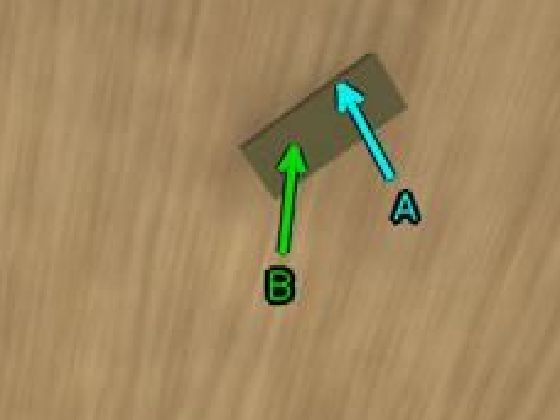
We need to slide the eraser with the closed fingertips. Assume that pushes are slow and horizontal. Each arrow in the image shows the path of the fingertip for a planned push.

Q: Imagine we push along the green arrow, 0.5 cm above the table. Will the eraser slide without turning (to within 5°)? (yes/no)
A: no
